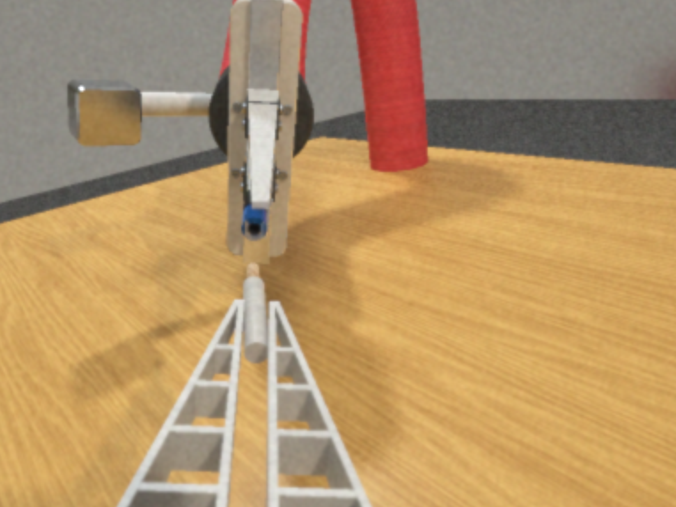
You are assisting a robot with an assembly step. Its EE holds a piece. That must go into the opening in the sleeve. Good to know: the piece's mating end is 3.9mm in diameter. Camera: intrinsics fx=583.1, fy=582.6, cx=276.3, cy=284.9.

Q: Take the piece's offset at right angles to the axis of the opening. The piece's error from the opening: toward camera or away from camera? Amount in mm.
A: Away from camera, 5.7 mm.

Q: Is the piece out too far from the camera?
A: Yes

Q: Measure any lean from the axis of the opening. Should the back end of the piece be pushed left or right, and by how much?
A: Left, 2°

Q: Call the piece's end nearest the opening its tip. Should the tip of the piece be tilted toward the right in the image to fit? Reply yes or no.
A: yes

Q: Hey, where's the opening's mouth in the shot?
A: [254, 229]

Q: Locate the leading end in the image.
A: [252, 268]

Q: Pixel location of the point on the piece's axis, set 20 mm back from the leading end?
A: [254, 299]

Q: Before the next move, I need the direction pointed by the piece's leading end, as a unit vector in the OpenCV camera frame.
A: [-0.06, -0.48, 0.88]

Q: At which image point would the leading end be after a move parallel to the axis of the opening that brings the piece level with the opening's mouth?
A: [253, 244]

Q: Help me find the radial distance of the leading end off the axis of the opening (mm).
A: 5.7
